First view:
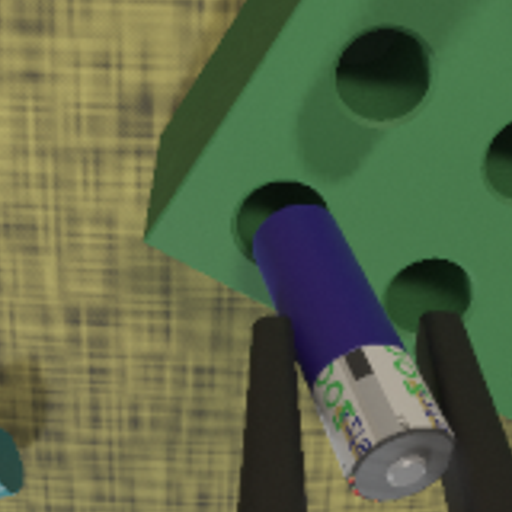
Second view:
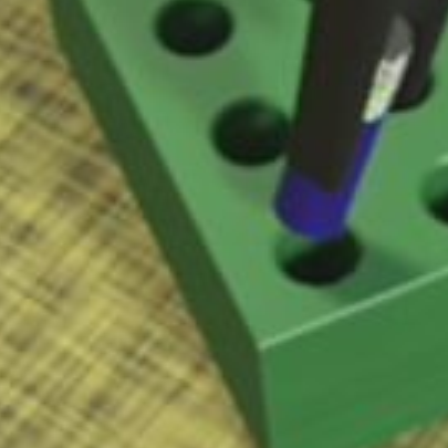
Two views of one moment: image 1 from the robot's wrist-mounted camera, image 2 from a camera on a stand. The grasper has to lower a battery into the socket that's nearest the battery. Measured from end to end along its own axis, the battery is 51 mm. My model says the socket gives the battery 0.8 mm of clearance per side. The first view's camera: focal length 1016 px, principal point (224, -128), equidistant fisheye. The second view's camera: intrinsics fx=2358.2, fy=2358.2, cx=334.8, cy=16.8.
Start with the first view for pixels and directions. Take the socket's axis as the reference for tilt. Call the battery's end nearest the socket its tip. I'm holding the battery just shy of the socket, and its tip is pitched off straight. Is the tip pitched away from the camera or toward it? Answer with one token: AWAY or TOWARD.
TOWARD

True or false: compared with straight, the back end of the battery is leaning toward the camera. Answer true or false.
false

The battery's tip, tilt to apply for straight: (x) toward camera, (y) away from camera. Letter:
y

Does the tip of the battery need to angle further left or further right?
Further right

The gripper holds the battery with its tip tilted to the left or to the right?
The tip is tilted to the left.

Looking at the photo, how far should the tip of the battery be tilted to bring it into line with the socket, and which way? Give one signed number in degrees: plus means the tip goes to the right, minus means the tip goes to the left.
11°

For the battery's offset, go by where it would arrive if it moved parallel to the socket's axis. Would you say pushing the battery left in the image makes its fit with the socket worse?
No

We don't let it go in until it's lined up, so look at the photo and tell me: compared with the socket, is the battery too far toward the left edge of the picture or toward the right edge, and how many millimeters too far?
Toward the right edge, 1.5 mm

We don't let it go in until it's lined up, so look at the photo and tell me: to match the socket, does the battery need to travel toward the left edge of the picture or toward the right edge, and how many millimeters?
Toward the left edge, 1.5 mm

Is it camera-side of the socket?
Yes.

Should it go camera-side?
No.

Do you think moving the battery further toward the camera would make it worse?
Yes
